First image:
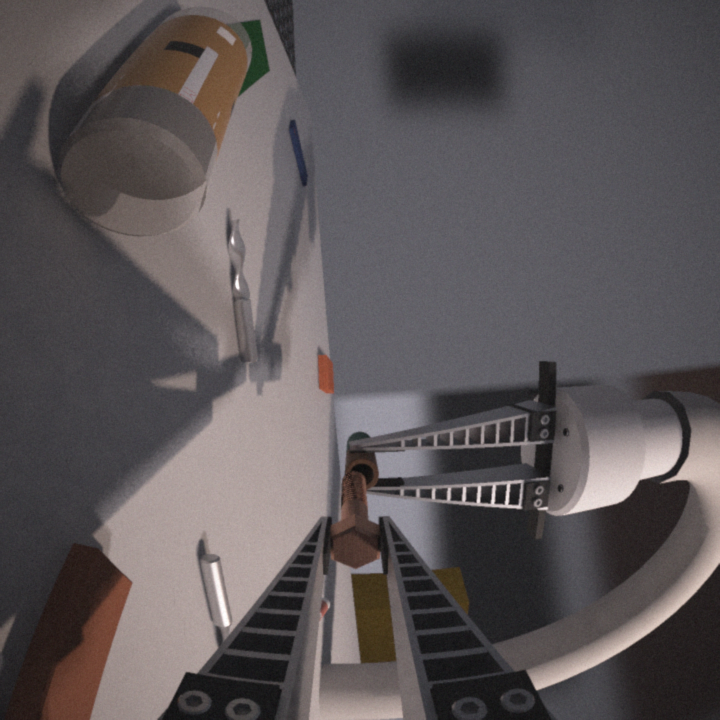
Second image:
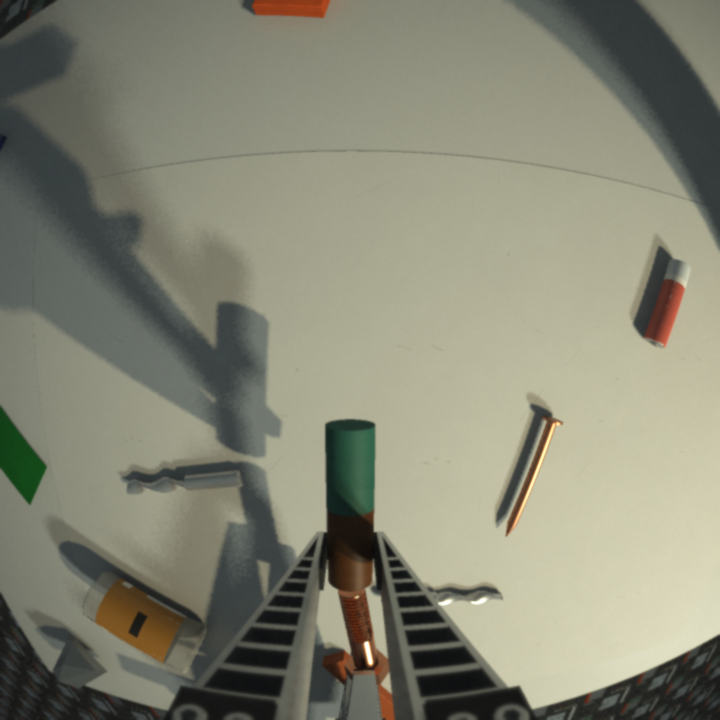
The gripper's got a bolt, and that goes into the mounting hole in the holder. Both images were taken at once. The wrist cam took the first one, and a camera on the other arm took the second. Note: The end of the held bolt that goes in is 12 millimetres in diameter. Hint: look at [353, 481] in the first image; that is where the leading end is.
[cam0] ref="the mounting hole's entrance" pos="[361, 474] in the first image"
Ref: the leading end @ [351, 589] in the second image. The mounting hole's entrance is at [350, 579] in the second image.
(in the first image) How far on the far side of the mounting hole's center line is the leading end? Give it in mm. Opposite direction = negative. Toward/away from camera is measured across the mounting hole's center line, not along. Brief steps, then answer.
The first image: leading end at [353, 481], mounting hole at [361, 474]
The second image: leading end at [351, 589], mounting hole at [350, 579]
Let g be the gap along the axis, d the offset away from the first image's camera, and s the offset to the right in the first image
s ≈ -4.2 mm
In the first image it looks 2.9 mm out along the axis: 0.32 g + 0.95 d + 0.03 s = 2.9
In the second image it looks 4.4 mm out along the axis: 0.81 g + 0.01 d + 0.58 s = 4.4
Solving: g = 8.4 mm, d = 0.3 mm
=> 0.3
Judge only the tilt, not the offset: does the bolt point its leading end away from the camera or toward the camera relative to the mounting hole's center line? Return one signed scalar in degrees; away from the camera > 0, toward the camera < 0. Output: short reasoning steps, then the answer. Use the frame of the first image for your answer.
Leading end at [353, 481]
50 mm back along its center line: [355, 539]
If it were straight, that would be at [353, 523]
The difference has a component of 17.0 px away from the camera
At about 2.27 px/mm, that's 17.0 / 2.27 = 7.5 mm
Its tail end leans asin(7.5 / 50) = 9° that way, so its leading end points toward the camera
=> -9
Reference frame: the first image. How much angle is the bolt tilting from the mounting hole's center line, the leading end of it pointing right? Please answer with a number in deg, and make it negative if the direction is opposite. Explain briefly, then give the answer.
Leading end at [353, 481]
50 mm back along its center line: [355, 539]
If it were straight, that would be at [353, 523]
The difference has a component of 1.2 px right
At about 2.61 px/mm, that's 1.2 / 2.61 = 0.5 mm
Its tail end leans asin(0.5 / 50) = 1° that way, so its leading end points left
=> -1
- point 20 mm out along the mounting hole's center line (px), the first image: [362, 488]
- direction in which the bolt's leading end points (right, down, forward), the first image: [-0.01, -0.18, 0.98]
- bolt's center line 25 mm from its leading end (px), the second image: [359, 630]
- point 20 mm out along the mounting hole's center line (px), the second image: [350, 615]
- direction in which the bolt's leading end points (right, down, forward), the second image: [-0.15, -0.99, -0.06]
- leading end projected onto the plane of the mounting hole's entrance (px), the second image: [351, 573]
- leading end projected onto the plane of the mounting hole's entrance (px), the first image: [353, 475]
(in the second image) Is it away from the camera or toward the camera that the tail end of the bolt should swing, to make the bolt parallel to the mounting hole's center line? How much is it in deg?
1° away
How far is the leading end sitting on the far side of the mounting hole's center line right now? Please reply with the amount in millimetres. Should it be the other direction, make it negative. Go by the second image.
4.2
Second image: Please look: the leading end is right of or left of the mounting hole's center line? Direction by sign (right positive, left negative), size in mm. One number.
0.5
